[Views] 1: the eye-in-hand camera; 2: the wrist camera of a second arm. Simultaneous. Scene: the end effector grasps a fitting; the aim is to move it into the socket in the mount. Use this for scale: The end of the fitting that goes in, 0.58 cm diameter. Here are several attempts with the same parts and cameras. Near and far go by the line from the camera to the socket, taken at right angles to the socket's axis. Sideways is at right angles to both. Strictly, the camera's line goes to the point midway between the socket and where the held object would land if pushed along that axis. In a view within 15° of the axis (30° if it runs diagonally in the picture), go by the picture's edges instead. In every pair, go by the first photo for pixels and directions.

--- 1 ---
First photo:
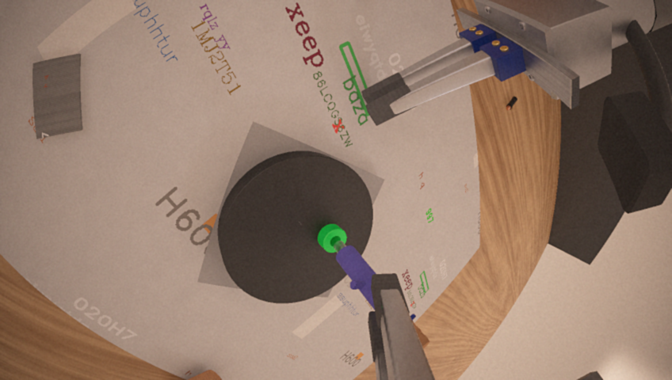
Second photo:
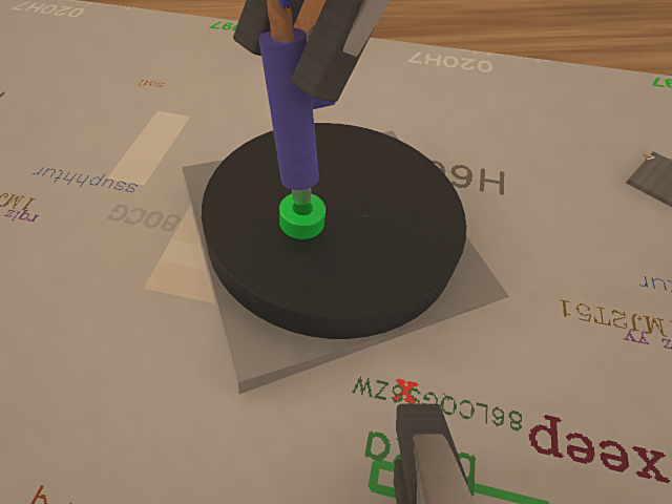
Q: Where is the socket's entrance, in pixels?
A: (335, 241)
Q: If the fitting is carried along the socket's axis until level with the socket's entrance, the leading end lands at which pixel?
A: (335, 241)

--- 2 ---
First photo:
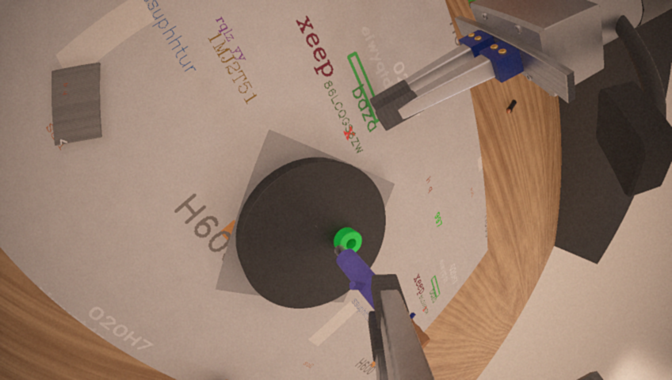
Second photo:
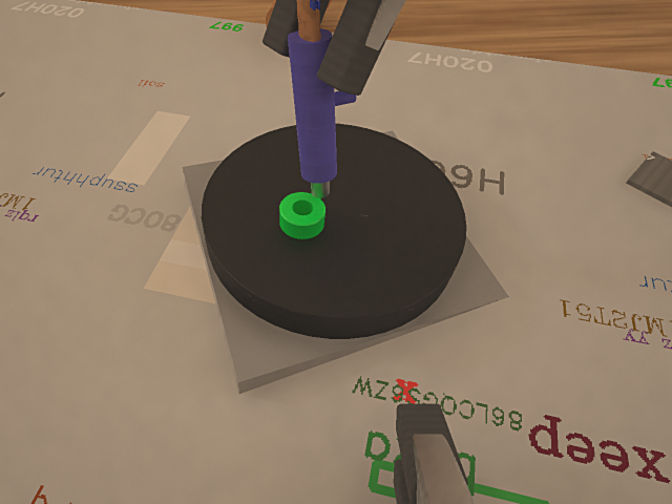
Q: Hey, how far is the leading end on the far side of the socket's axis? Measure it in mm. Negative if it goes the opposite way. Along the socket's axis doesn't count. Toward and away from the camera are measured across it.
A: -5
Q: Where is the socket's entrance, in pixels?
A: (351, 243)
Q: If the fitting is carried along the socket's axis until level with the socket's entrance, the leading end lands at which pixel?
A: (338, 248)

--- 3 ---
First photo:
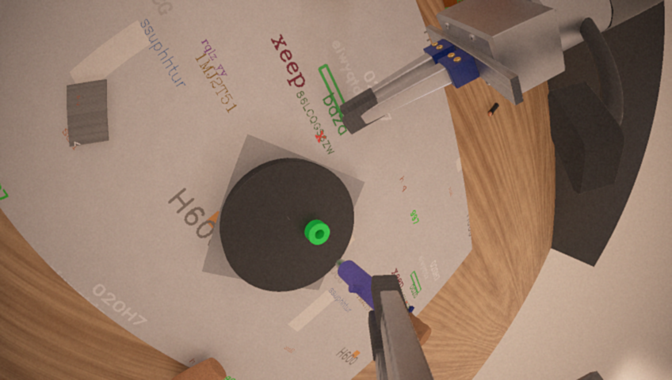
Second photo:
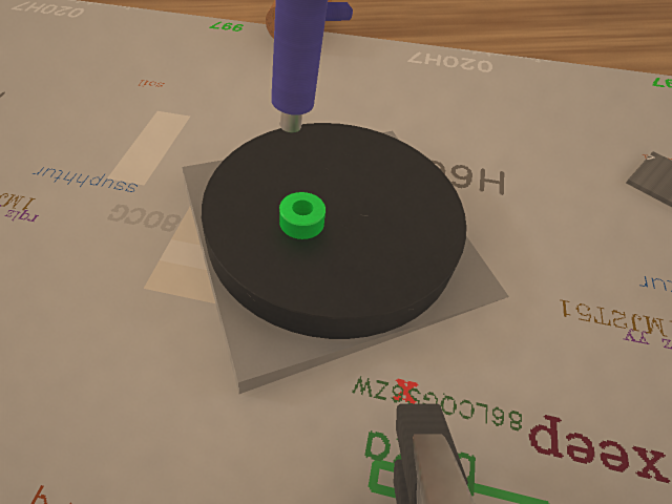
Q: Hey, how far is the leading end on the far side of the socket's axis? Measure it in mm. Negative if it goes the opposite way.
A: 5
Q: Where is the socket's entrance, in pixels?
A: (319, 234)
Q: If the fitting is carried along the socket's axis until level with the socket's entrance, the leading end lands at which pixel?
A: (319, 243)

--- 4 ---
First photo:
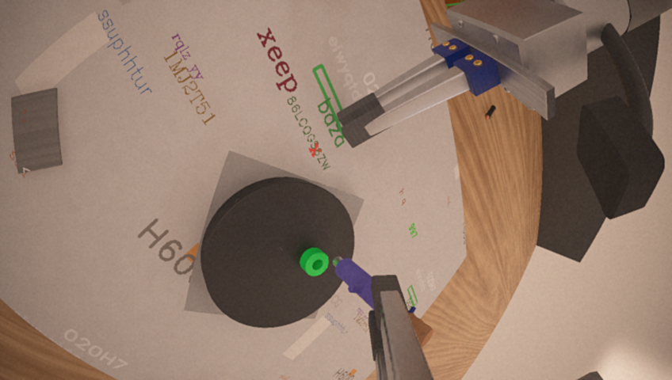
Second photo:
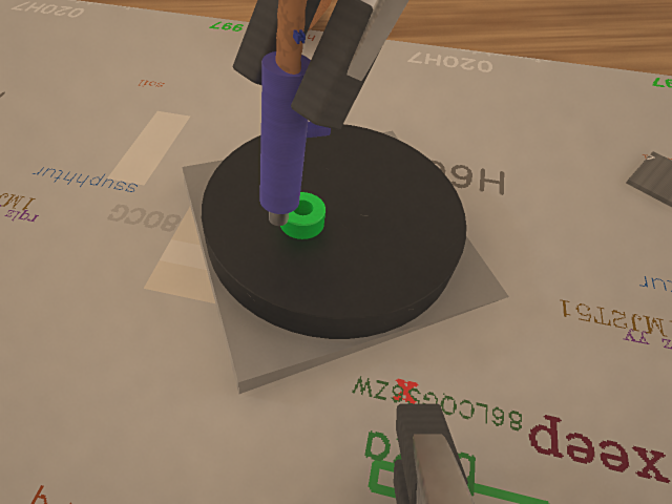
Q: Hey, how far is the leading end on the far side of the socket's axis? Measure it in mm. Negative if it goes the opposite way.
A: 6
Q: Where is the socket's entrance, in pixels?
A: (317, 264)
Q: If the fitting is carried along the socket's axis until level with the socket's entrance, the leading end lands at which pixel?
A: (334, 258)
